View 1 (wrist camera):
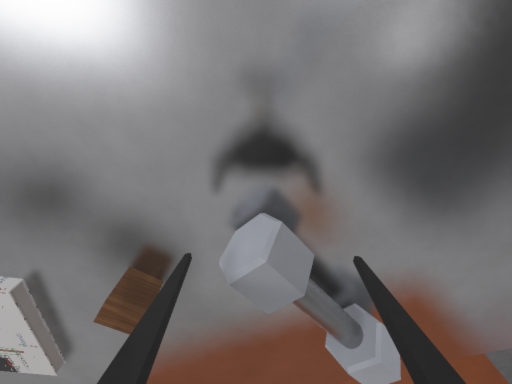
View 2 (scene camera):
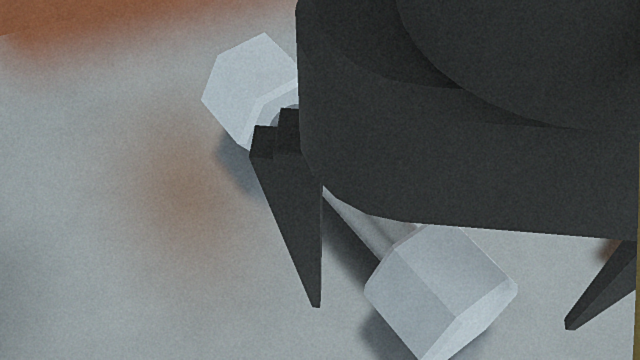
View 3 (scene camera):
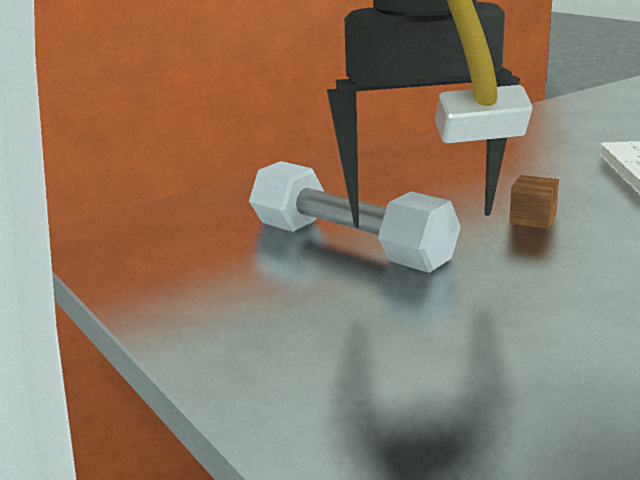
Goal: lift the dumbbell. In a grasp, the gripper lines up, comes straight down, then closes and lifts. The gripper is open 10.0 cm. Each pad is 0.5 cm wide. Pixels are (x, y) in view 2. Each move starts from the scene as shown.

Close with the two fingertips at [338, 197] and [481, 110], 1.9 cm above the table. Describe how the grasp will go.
A finger hits the dumbbell on the way in.

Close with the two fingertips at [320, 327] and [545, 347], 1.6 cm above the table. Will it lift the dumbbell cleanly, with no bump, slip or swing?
No

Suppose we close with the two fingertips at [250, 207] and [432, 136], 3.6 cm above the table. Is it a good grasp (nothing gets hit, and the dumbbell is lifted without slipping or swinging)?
No.

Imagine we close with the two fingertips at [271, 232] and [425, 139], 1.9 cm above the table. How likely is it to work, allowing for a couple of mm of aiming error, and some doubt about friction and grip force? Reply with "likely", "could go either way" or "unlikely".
likely

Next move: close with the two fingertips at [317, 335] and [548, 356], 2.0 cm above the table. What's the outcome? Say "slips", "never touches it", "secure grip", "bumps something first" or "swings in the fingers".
slips

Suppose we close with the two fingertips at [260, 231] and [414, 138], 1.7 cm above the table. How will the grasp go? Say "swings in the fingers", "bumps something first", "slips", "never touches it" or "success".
success

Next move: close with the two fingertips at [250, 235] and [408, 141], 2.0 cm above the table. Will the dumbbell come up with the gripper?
Yes.

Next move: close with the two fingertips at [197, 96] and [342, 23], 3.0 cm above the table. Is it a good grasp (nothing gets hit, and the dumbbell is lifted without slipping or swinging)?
No.

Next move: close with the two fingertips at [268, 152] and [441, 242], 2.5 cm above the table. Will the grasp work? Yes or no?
No

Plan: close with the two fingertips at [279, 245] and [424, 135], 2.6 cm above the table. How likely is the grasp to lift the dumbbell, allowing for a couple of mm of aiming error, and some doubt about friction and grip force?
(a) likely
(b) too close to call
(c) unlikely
b
